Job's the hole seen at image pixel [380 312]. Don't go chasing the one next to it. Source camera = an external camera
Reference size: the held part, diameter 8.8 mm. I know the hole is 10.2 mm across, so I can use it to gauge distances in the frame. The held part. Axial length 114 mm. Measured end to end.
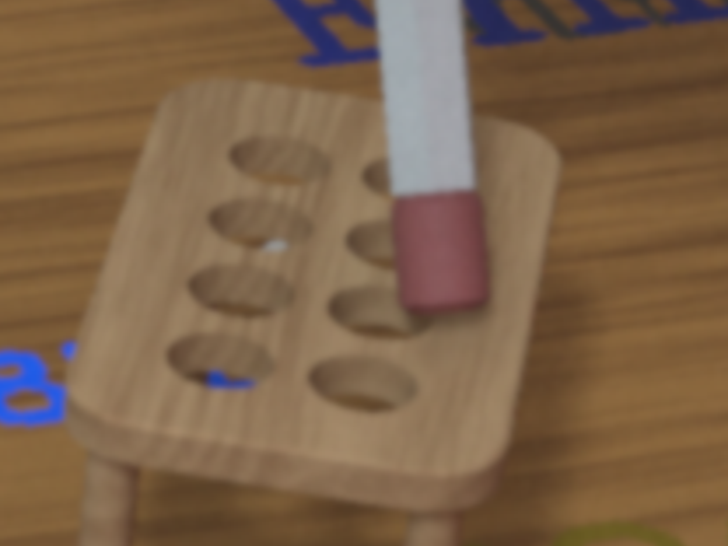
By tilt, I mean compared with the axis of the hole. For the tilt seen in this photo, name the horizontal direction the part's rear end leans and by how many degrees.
Left, 13°

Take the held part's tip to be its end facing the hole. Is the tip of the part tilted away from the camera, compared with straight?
No

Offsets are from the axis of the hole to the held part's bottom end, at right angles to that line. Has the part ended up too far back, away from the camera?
No

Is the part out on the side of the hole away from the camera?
No

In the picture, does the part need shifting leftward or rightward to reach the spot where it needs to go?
It needs shifting leftward.
